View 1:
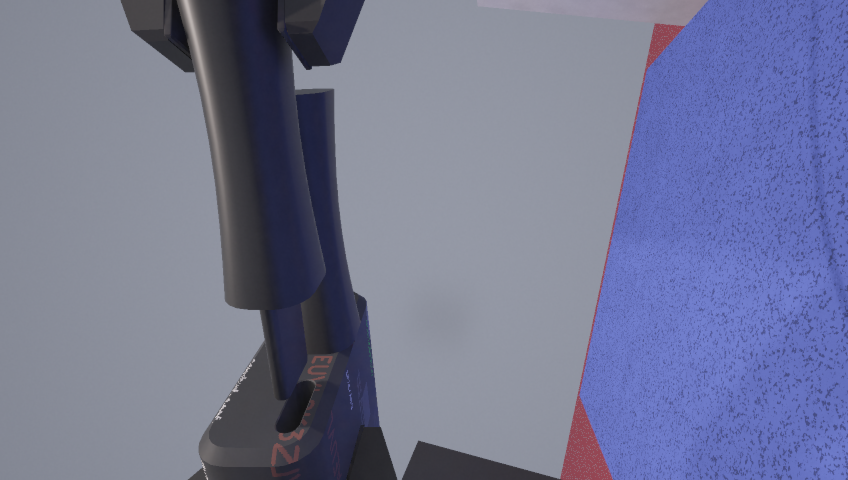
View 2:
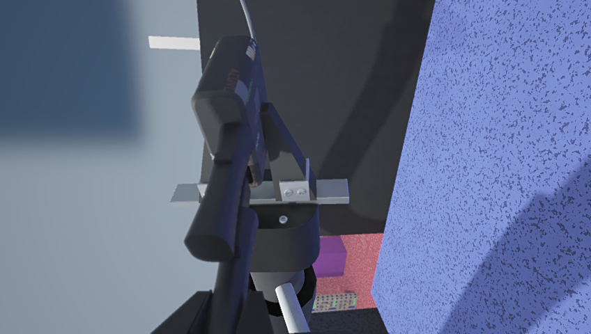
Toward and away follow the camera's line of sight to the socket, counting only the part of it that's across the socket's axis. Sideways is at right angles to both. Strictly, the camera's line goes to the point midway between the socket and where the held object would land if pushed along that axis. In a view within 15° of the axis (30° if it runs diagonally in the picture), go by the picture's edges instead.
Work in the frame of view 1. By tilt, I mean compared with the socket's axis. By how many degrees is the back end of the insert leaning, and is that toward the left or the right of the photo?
2°, toward the right.
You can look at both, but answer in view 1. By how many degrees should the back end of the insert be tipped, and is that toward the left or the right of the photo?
2°, toward the left.
